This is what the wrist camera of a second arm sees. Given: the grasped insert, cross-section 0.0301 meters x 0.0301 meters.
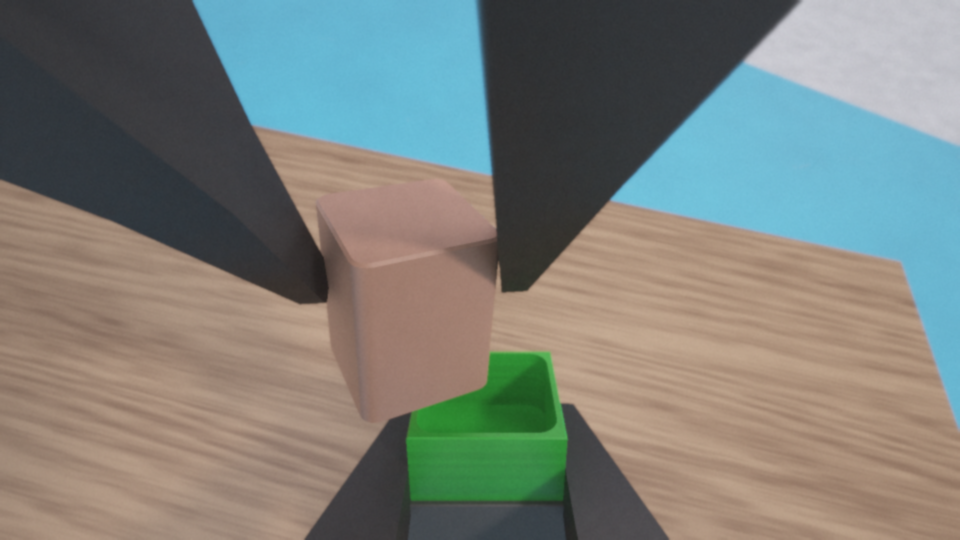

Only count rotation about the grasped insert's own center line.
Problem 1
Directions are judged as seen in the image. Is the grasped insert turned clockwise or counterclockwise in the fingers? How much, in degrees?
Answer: 28° counterclockwise
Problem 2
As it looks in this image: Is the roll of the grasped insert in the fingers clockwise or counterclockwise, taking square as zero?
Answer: Counterclockwise
